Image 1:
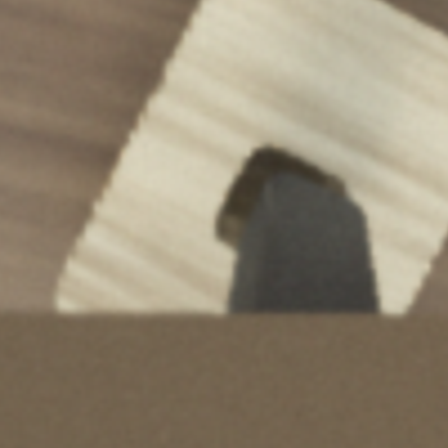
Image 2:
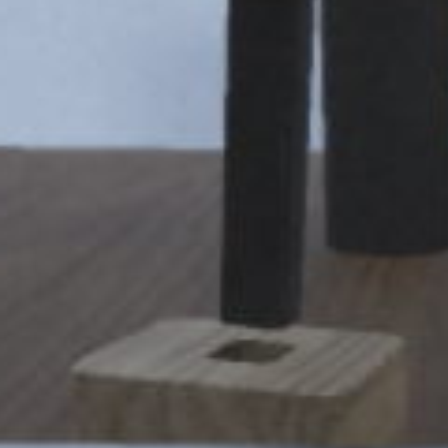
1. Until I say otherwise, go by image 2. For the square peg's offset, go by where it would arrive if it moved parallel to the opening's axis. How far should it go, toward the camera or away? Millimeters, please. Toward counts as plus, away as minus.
+2.0 mm
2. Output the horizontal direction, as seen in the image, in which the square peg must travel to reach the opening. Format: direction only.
left
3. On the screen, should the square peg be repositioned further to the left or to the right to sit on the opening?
It should be repositioned further to the left.
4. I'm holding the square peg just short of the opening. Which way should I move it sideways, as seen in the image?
Left.
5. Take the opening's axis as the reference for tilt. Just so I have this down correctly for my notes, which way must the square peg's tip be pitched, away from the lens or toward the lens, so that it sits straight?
Toward
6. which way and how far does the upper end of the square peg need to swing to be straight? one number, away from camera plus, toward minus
+3°
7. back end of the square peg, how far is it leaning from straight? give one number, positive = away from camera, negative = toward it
-3°
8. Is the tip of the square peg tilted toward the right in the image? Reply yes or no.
no
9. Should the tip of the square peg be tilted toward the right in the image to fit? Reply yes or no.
yes
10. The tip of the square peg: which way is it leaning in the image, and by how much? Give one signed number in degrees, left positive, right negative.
4°
